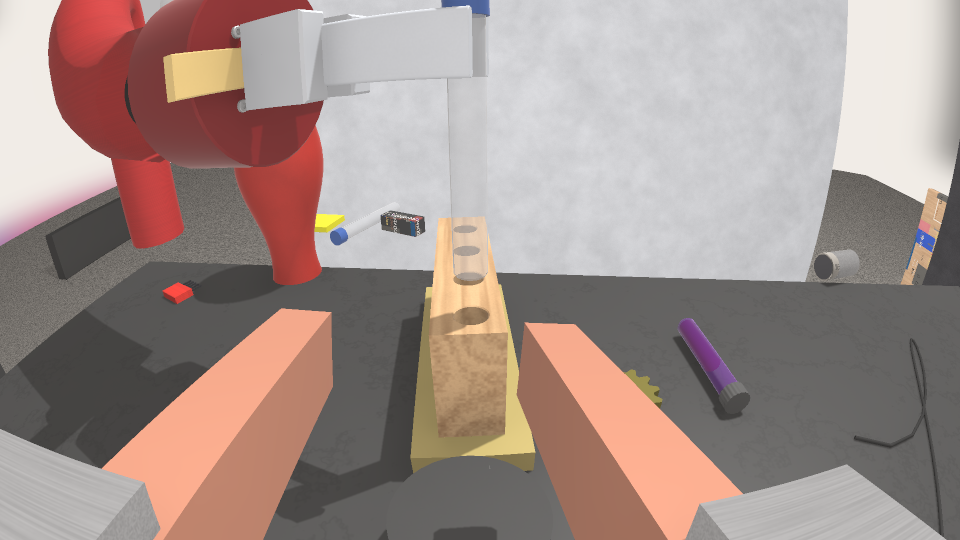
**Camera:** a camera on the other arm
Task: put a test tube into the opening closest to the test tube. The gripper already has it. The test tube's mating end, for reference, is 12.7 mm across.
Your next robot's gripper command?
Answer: It's lined up and straight, so guide it straight in.
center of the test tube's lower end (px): (470, 273)
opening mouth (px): (471, 314)
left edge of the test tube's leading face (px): (455, 274)
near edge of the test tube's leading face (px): (470, 280)
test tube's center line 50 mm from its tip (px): (467, 137)
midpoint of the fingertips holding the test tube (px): (479, 43)
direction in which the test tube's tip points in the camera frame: [0.01, 0.90, 0.43]
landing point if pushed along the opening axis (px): (471, 315)
